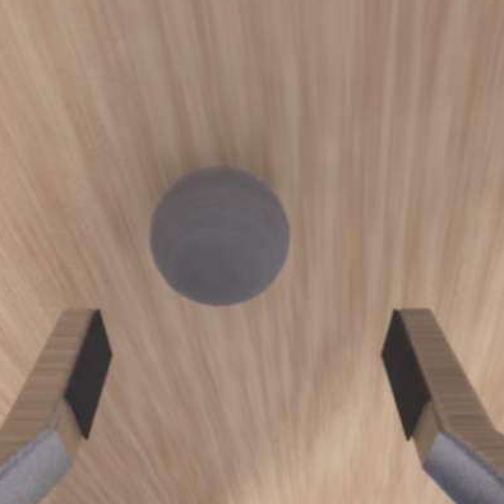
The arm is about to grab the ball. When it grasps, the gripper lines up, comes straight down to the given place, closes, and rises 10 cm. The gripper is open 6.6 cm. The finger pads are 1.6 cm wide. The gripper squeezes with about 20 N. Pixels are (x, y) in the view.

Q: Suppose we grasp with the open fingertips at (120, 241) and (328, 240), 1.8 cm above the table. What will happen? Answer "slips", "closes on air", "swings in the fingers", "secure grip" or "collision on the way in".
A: secure grip
